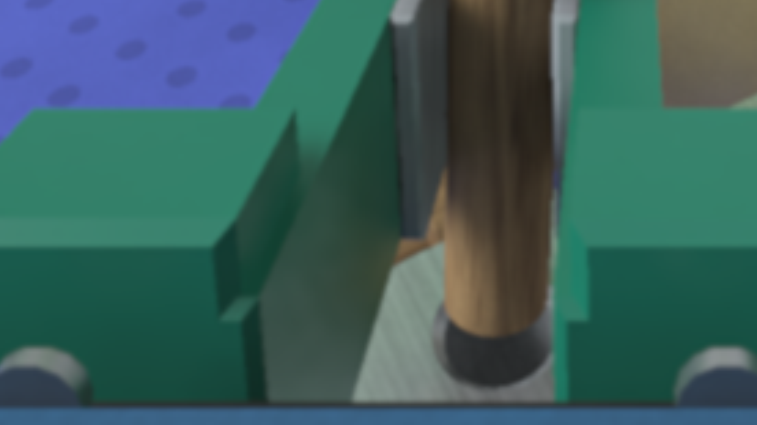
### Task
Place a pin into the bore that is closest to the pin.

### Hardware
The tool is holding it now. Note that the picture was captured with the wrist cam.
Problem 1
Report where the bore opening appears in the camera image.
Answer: (499, 326)

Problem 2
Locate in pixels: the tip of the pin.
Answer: (496, 294)

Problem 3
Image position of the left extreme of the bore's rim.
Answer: (442, 335)

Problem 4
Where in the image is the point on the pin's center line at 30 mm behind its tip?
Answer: (504, 46)

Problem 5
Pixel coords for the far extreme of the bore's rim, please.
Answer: (496, 278)

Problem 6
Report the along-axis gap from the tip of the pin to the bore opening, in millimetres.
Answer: 4.7 mm

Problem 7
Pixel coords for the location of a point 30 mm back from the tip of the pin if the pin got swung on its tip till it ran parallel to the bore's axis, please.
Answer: (479, 77)

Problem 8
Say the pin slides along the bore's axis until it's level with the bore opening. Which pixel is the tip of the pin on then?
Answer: (498, 324)

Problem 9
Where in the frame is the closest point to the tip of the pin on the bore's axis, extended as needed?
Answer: (497, 296)

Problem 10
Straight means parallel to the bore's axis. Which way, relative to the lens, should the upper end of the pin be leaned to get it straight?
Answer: Toward the lens

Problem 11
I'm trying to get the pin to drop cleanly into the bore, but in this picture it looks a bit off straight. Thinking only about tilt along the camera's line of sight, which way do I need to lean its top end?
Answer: Toward the camera

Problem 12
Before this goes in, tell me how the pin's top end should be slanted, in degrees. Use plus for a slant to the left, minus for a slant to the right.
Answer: +5.0°
